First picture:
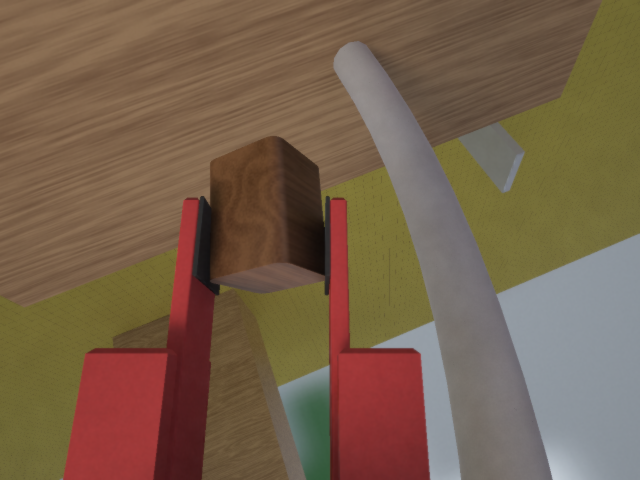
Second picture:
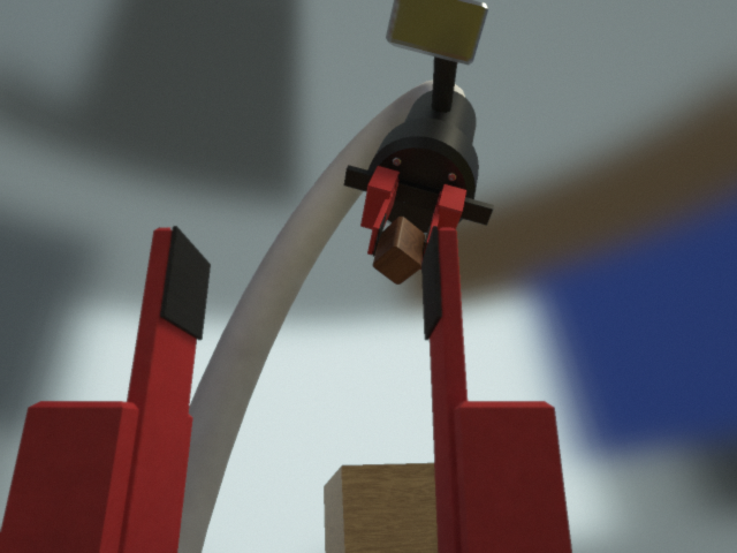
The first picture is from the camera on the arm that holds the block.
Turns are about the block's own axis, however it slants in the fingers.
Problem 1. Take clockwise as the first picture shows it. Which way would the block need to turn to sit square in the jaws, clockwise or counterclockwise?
Clockwise
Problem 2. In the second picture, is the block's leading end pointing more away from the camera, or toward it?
Toward
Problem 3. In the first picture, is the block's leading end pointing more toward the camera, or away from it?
Away
